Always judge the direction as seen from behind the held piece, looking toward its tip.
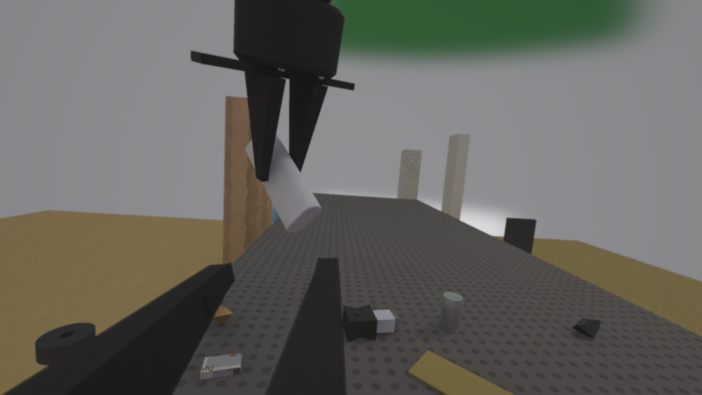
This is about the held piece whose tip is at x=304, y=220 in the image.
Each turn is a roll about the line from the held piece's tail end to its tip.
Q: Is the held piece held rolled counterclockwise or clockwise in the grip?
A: counterclockwise
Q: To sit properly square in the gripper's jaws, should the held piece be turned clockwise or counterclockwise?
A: clockwise
